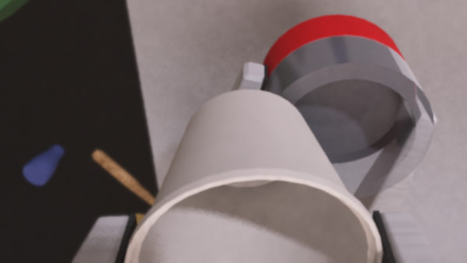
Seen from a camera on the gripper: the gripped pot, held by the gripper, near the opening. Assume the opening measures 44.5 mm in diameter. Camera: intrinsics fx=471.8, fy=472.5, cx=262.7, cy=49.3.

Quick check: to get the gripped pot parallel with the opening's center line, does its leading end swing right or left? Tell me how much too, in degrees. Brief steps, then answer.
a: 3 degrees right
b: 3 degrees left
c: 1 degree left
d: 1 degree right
Leading end at (246, 141)
30 mm back along its center line: (252, 223)
If it were straight, that would be at (245, 223)
The difference has a component of 6.9 px right
At about 4.24 px/mm, that's 6.9 / 4.24 = 1.6 mm
Its tail end leans asin(1.6 / 30) = 3° that way, so its leading end points left
Answer: a

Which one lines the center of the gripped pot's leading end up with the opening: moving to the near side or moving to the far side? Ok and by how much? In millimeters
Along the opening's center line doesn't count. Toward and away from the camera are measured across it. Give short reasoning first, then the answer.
Leading end at (246, 141), opening at (347, 137)
Gap along the axis ≈ 12.9 mm
Pushed straight in, it lands at (246, 114)
Its miss has a component of 35.4 px to the near side
Scale that way ≈ 2.51 px/mm
Offset = 35.4 / 2.51 = 14.1 mm
Answer: Far side, 14.1 mm
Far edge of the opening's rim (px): (351, 187)
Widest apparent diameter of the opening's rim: 137 px
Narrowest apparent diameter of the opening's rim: 107 px
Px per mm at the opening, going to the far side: 2.4
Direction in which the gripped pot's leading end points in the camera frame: [-0.08, -0.47, 0.88]
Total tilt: 3 degrees
